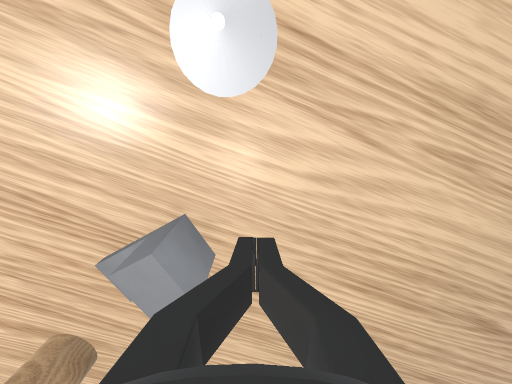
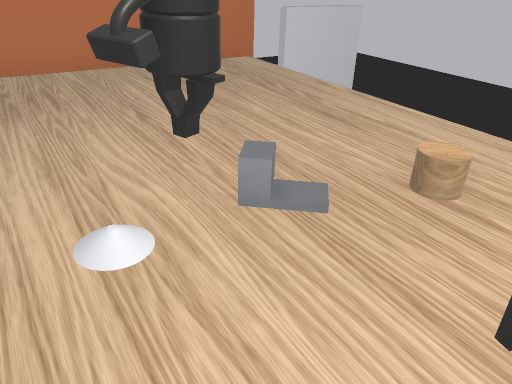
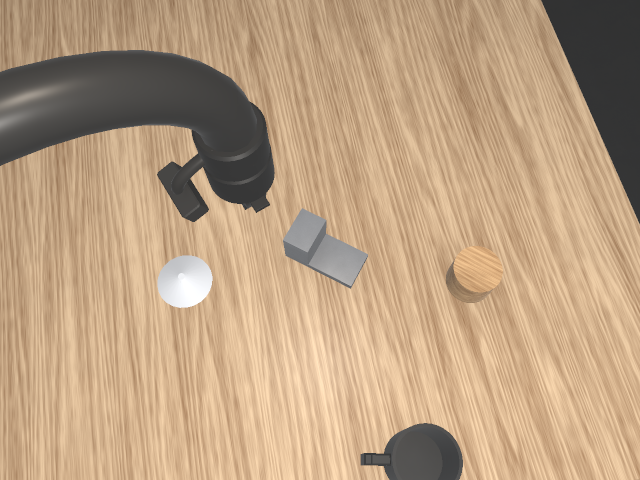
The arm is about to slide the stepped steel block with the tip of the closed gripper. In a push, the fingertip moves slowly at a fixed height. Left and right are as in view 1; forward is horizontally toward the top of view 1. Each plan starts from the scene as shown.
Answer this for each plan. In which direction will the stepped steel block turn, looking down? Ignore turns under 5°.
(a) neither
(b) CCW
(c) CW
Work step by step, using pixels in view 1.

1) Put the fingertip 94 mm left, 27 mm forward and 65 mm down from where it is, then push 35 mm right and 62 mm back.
Center of mass: [163, 264]
Path: [140, 174] to [191, 241]
Looking along the push, its line passes 22 mm left of the center of mass.
Pushing on the left turns it clockwise.
Answer: c

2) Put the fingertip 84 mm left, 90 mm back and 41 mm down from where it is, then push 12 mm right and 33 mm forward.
Center of mass: [163, 264]
Path: [161, 310] to [169, 281]
Looking along the push, its line passes 10 mm right of the center of mass.
Pushing on the right turns it counterclockwise.
Answer: b
